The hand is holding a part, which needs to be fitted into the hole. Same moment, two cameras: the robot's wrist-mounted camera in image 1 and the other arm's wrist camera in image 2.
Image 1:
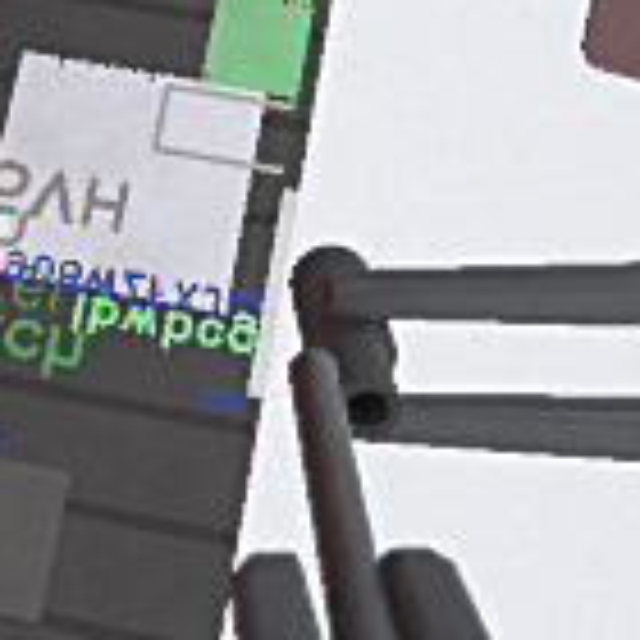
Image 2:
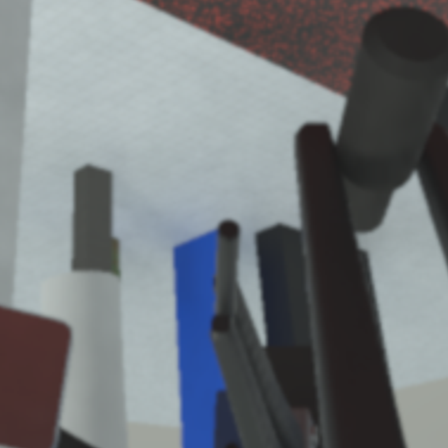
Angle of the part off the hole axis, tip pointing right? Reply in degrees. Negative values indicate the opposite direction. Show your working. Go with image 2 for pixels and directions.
Tip at [228, 229]
30 mm back along its center line: [225, 294]
If it were straight, that would be at [222, 295]
The difference has a component of 2.9 px right
At about 4.77 px/mm, that's 2.9 / 4.77 = 0.6 mm
Its tail end leans asin(0.6 / 30) = 1° that way, so its tip points left
=> -1
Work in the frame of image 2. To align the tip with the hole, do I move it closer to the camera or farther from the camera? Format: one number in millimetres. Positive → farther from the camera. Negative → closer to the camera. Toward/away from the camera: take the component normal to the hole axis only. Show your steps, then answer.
Image 2: tip at [228, 229], hole at [357, 209]
Image 1: tip at [310, 367], hole at [367, 410]
Let g be the gap along the axis, d the offset away from image 2's camera, and s the offset to the right in image 2
s ≈ -20.1 mm
In image 2 it looks 11.8 mm out along the axis: 0.5 g - 0.86 d - 0.13 s = 11.8
In image 1 it looks -3.9 mm across the axis (right is positive): -0.99 d - 0.14 s = -3.9
Solving: g = 30.0 mm, d = 6.8 mm
=> -6.8
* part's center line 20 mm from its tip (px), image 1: [330, 471]
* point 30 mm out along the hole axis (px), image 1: [405, 543]
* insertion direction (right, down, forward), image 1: [0.11, -0.36, 0.93]
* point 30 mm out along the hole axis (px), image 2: [331, 291]
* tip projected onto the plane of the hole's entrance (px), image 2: [237, 141]
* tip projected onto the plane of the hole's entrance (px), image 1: [285, 256]
